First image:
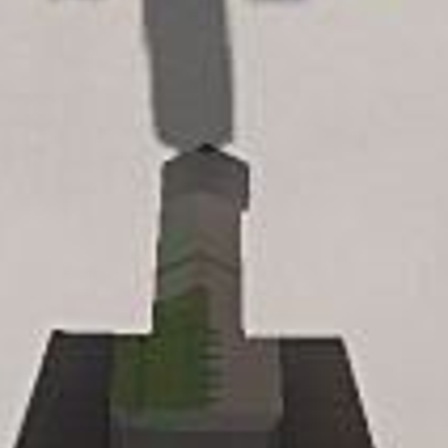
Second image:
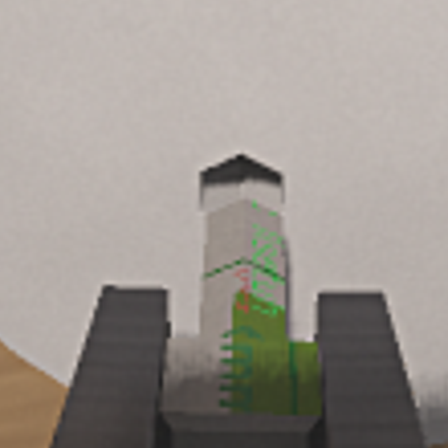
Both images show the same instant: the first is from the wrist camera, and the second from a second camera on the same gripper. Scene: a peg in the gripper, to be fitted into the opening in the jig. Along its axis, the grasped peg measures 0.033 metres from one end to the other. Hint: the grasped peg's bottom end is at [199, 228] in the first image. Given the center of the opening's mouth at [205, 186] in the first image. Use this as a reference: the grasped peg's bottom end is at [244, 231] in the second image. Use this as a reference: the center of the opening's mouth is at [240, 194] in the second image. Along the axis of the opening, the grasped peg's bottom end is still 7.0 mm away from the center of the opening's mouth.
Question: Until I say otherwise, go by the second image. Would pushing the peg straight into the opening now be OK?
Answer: Yes. It's lined up and straight, so push it straight in.
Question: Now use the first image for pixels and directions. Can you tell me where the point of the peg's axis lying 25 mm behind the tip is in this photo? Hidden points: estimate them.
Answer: [196, 405]
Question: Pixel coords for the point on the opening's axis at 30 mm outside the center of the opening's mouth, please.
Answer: [202, 386]
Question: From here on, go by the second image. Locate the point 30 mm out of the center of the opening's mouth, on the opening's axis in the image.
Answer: [235, 390]
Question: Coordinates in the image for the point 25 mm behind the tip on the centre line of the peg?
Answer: [240, 404]
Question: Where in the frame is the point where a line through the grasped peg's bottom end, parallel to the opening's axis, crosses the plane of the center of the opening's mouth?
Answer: [245, 191]
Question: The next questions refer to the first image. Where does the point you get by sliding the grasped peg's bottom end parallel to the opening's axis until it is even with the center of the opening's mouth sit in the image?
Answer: [200, 188]
